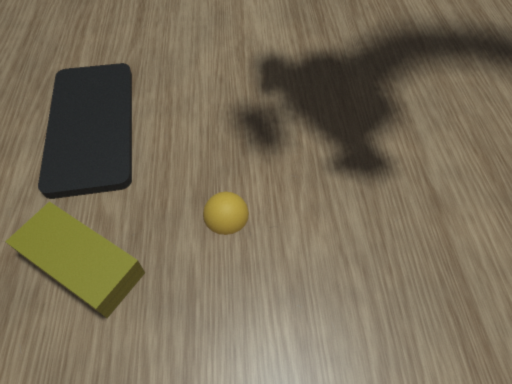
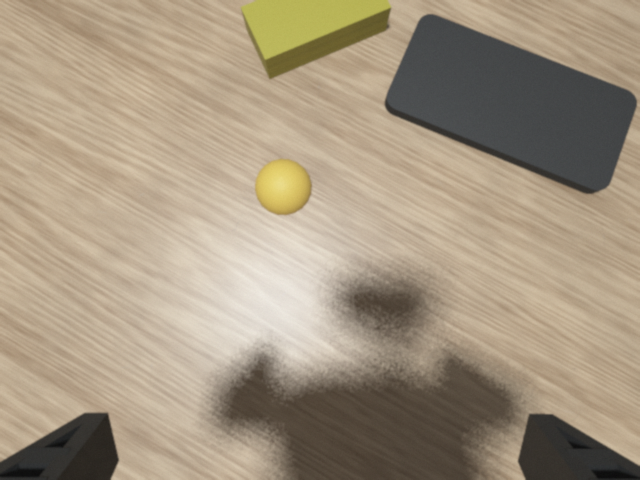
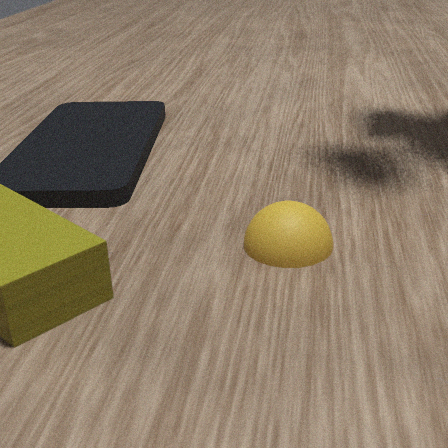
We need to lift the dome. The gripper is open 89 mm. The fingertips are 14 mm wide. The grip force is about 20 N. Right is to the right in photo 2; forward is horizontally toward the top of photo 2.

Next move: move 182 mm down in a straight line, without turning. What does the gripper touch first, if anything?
The table
